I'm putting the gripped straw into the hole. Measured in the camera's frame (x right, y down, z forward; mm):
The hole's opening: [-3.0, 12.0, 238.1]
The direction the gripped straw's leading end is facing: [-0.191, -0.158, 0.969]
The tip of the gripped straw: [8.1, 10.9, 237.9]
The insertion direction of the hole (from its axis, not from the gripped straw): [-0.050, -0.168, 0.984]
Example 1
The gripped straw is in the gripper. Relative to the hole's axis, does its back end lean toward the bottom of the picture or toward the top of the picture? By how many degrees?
up, 0.5°
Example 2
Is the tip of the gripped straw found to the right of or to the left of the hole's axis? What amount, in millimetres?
right, 11 mm
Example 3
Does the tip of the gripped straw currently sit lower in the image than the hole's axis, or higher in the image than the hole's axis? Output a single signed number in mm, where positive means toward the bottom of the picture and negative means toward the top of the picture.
-1
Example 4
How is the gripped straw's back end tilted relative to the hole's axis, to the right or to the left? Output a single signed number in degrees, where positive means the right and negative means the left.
8.1
